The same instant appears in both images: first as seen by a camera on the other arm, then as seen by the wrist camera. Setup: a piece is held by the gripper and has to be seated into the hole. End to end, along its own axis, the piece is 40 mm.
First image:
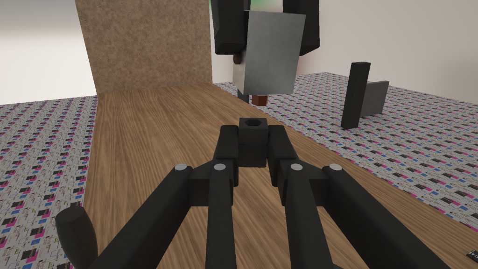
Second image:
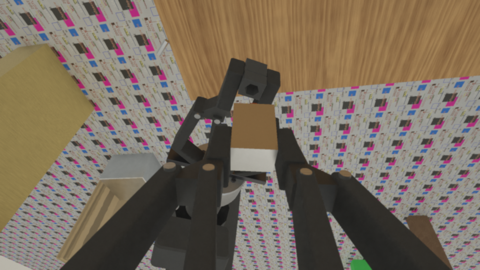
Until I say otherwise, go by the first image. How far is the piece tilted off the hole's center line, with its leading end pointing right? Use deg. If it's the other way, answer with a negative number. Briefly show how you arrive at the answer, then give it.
Leading end at (259, 103)
30 mm back along its center line: (266, 37)
If it were straight, that would be at (262, 37)
The difference has a component of 4.3 px right
At about 2.34 px/mm, that's 4.3 / 2.34 = 1.8 mm
Its rear end leans asin(1.8 / 30) = 3° that way, so its leading end points left
Answer: -3

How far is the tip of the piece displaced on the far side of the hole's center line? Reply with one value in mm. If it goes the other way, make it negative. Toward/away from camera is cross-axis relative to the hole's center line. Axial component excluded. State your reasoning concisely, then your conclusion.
The first image: leading end at (259, 103), hole at (253, 122)
The second image: leading end at (252, 107), hole at (251, 89)
Let g be the gap along the axis, d the offset away from the first image's camera, and s the offset to the right in the first image
s ≈ 2.8 mm
In the first image it looks 9.2 mm out along the axis: 0.91 g + 0.41 d = 9.2
In the second image it looks 10.3 mm out along the axis: 0.62 g - 0.74 d + 0.24 s = 10.3
Solving: g = 11.6 mm, d = -3.3 mm
Answer: -3.3

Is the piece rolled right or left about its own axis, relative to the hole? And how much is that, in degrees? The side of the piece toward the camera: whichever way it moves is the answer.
right, 16°
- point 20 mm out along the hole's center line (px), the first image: (254, 84)
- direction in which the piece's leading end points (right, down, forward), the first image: [-0.06, 0.89, 0.46]
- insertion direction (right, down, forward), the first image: [0.00, 0.89, 0.46]
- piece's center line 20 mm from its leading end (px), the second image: (252, 131)
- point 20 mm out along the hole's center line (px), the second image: (249, 111)
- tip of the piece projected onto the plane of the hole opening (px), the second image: (253, 94)
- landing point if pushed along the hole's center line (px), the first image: (258, 125)
